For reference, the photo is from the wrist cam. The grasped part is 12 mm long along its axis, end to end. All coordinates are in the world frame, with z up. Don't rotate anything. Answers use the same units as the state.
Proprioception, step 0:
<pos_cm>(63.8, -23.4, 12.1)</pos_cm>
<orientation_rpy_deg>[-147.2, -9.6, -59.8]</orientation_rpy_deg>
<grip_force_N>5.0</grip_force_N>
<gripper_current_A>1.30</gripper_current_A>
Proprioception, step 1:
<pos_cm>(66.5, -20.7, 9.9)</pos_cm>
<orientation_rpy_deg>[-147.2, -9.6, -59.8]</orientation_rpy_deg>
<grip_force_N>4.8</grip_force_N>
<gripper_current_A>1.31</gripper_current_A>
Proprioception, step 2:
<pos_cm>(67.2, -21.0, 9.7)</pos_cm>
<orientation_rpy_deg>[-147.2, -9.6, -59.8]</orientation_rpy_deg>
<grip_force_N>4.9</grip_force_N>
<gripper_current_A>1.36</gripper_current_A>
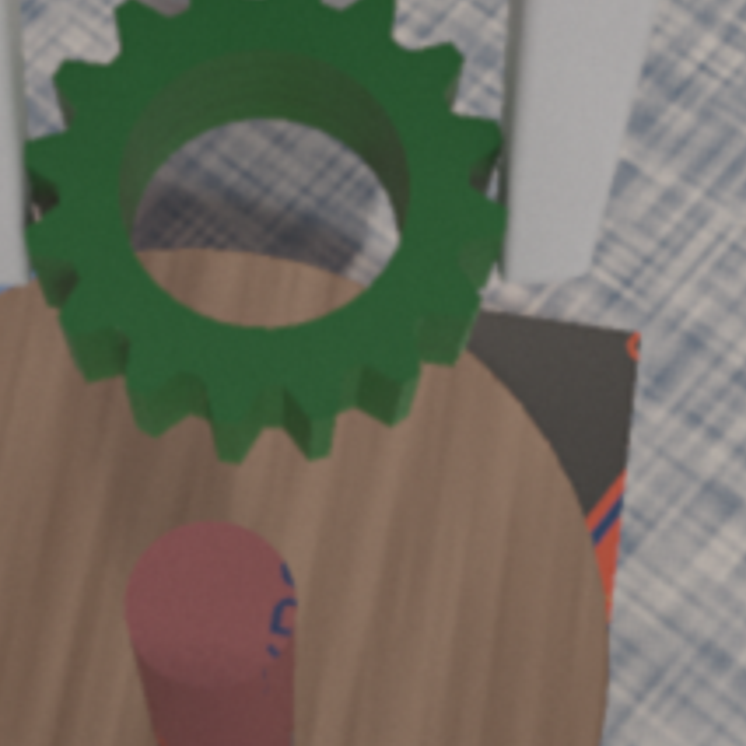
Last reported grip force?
4.9 N
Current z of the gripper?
9.7
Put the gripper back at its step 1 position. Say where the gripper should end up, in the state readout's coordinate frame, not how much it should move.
(66.5, -20.7, 9.9)
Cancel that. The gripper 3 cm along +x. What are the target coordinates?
(70.2, -21.0, 9.7)
